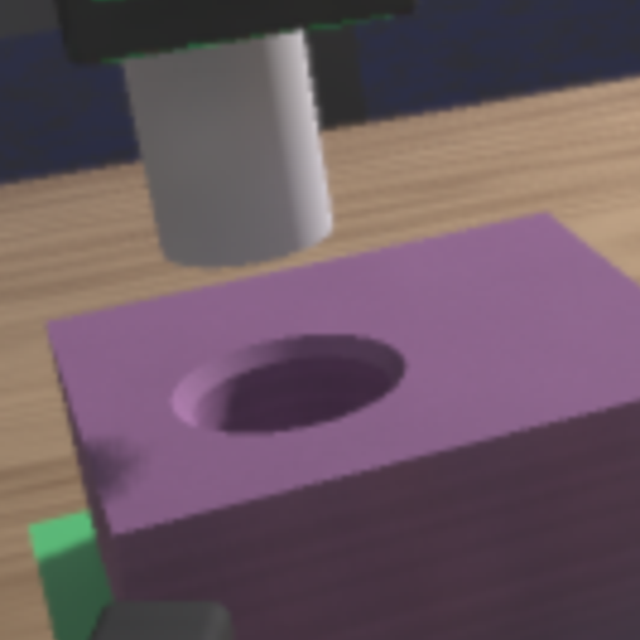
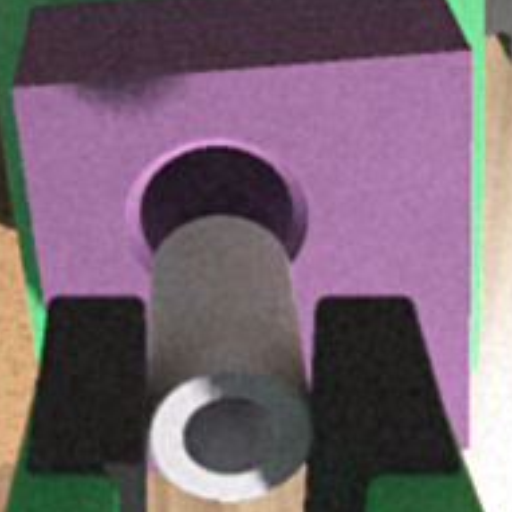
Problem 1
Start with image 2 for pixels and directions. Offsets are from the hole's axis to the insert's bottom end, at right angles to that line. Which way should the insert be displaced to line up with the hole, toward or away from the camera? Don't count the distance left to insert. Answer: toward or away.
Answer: away
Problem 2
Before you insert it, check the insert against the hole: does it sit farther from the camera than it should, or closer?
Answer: Closer
